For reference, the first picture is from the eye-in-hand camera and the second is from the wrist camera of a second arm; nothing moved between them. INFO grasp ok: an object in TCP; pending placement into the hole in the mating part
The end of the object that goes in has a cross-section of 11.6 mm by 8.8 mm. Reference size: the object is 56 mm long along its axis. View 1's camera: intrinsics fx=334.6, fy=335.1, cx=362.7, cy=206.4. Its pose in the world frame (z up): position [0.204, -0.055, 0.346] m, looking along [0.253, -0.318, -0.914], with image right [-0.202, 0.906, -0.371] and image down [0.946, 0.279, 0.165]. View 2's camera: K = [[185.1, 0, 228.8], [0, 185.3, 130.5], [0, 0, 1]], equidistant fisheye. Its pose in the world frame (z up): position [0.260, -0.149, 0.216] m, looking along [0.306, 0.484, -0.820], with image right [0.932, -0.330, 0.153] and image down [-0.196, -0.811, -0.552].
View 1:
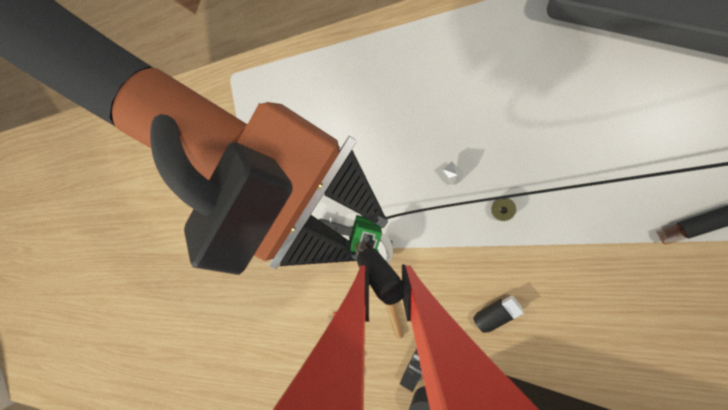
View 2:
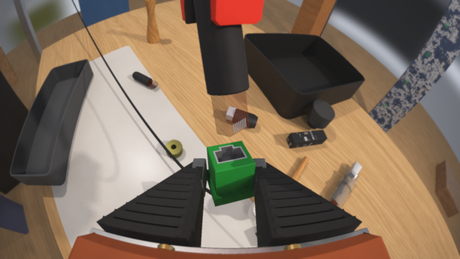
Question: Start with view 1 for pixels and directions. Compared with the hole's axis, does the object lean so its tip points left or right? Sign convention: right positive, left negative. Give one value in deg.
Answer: -14
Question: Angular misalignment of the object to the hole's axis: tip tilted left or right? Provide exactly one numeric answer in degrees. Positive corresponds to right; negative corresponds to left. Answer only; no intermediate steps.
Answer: -14
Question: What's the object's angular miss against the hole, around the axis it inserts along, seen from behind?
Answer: 33 degrees counterclockwise
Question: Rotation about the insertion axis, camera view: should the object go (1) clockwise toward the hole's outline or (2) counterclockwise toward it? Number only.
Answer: 1
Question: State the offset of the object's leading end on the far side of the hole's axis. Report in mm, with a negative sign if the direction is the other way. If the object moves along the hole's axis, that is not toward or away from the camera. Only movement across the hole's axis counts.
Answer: -1.0
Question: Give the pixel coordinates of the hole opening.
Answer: [366, 242]
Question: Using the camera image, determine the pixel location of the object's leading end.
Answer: [361, 250]
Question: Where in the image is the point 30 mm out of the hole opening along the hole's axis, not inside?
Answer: [368, 260]
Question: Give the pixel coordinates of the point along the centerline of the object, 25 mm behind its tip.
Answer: [373, 266]
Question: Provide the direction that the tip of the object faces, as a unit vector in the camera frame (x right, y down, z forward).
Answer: [-0.27, -0.25, 0.93]
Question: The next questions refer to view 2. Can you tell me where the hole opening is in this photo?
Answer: [229, 154]
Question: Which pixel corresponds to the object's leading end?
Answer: [233, 129]
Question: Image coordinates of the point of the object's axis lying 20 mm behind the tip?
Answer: [226, 77]
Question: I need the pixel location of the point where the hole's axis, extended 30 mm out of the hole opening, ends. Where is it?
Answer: [230, 90]
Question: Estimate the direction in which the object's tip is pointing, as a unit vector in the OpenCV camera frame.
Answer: [0.13, 0.92, 0.37]
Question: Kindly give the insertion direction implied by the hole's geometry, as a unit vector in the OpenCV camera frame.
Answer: [-0.01, 0.83, 0.56]
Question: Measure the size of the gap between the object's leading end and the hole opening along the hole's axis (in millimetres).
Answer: 15.4
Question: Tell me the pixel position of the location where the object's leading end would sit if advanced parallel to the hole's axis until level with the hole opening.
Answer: [232, 159]
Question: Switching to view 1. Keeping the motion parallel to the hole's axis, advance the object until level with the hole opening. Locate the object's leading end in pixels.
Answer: [361, 241]
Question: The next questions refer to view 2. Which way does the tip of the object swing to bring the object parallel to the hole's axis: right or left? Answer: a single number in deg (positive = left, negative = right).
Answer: +8
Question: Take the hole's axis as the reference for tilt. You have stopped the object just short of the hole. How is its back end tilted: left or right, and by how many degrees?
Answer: Left, 8°
